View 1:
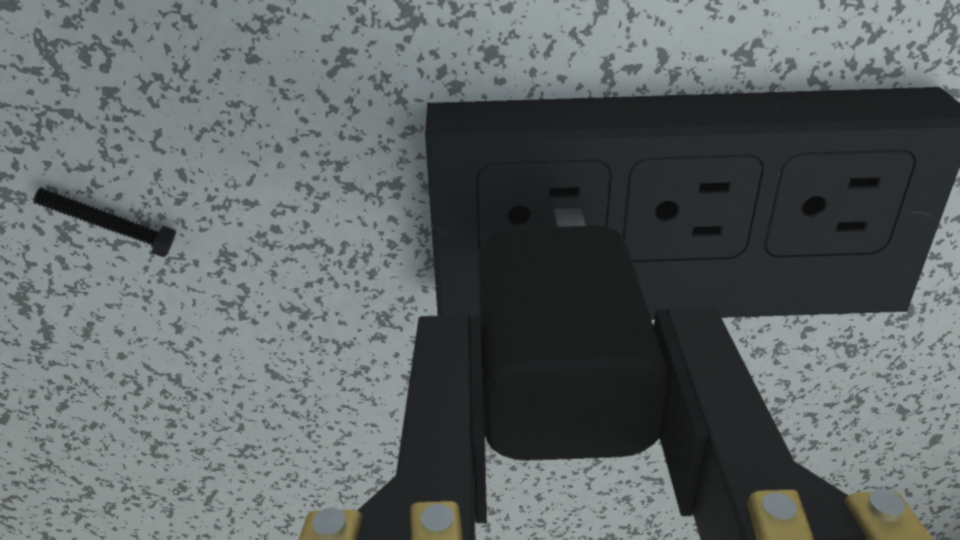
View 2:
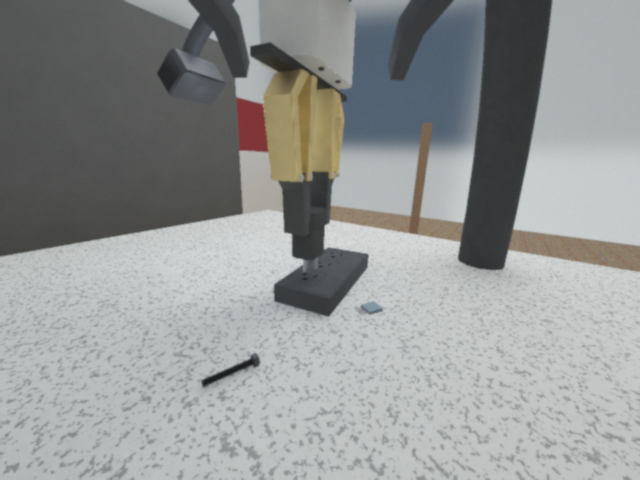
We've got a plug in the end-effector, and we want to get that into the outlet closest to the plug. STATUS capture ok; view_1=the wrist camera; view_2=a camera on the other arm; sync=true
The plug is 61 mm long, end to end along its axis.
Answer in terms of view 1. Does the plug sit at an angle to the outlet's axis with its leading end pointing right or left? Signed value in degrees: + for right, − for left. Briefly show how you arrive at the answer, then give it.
Leading end at [545, 233]
50 mm back along its center line: [569, 375]
If it were straight, that would be at [568, 375]
The difference has a component of 1.0 px right
At about 5.25 px/mm, that's 1.0 / 5.25 = 0.2 mm
Its back end leans asin(0.2 / 50) = 0° that way
Answer: 0
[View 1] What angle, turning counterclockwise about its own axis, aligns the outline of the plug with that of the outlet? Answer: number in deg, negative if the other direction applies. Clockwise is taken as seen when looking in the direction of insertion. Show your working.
Across its leading end, its midline runs from [511, 235] to [579, 232]
Matched to the outlet, that would run from [511, 235] to [579, 232]
So it's rolled about 0°
Answer: 0
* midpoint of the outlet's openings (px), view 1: [542, 215]
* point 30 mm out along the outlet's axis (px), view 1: [554, 287]
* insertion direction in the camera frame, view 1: [-0.02, -0.58, 0.81]
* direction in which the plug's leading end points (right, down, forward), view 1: [-0.03, -0.58, 0.82]
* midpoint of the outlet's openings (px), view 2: [307, 276]
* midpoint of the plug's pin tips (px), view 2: [308, 269]
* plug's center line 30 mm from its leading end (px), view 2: [308, 240]
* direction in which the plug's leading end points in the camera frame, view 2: [-0.03, 0.96, 0.28]
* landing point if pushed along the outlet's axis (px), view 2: [307, 276]
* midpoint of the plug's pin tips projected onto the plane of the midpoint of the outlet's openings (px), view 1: [542, 216]
